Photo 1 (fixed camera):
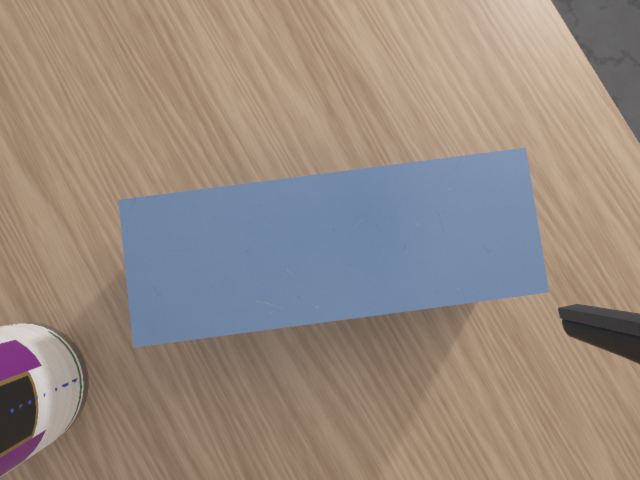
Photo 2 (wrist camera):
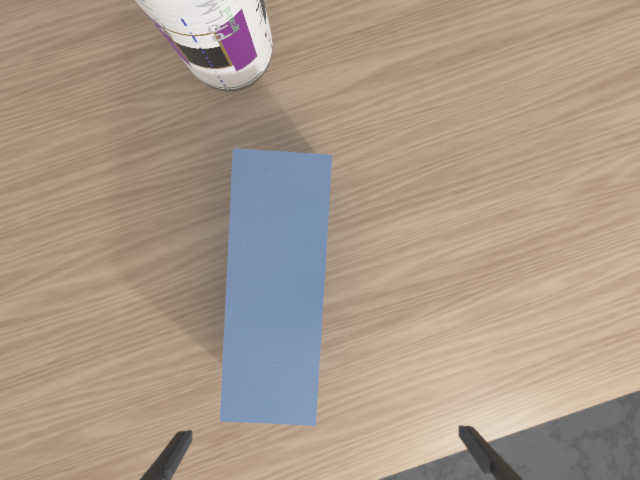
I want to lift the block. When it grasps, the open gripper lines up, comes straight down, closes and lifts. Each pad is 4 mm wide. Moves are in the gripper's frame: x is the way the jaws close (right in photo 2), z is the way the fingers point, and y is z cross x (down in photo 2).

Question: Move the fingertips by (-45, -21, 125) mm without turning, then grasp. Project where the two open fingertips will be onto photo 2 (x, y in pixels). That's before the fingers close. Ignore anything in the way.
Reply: (187, 306) and (328, 305)

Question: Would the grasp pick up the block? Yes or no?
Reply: Yes
